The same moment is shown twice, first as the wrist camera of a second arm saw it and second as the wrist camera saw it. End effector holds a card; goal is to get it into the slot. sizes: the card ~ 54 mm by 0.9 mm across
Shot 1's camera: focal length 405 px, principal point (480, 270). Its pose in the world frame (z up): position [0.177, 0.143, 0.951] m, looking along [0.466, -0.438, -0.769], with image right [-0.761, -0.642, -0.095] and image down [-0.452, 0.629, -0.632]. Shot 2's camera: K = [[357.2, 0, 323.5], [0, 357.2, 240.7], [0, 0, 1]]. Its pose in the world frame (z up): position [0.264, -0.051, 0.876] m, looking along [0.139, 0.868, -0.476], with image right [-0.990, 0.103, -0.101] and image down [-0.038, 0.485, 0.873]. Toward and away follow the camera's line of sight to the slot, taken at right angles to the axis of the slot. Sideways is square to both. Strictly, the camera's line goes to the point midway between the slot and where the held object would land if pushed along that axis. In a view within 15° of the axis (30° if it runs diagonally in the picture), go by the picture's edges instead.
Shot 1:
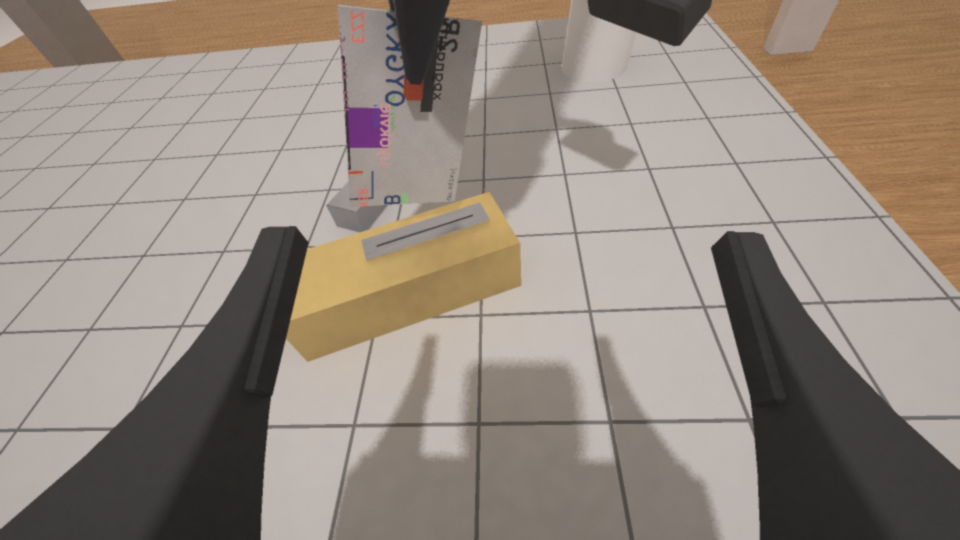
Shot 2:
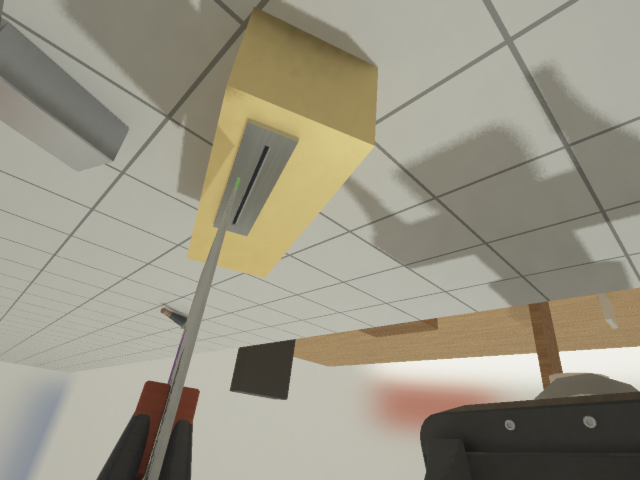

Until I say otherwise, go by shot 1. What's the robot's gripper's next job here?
Tilt the card's tail end 17° left and 2° towards the camera, pivoting on its tip. Shift the card 6.7 mm right and 5.7 mm towards the camera. Then guide it straight in.
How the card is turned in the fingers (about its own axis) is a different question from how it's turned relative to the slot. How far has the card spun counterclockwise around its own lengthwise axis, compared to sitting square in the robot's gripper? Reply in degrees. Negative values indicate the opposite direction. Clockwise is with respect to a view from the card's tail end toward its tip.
0
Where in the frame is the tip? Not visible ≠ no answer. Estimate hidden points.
(404, 203)
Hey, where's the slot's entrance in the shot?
(425, 229)
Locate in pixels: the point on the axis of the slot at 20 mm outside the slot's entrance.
(417, 201)
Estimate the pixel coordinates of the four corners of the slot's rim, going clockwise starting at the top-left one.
(378, 244), (470, 214), (471, 215), (378, 245)
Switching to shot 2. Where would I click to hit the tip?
(217, 232)
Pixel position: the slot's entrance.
(247, 192)
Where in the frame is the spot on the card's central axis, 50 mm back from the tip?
(178, 366)
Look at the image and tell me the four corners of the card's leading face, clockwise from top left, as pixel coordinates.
(236, 179), (239, 180), (203, 273), (201, 273)
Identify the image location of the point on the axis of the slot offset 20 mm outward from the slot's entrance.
(235, 239)
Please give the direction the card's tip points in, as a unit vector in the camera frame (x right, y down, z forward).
[0.00, -0.72, 0.70]
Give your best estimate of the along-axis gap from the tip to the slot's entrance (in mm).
16.2 mm
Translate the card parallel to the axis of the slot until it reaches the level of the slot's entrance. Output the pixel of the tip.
(228, 196)
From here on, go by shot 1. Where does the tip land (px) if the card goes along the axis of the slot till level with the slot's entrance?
(411, 226)
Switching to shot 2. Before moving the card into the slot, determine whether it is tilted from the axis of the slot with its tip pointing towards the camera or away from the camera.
Away
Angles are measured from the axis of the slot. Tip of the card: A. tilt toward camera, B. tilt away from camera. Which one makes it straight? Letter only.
A
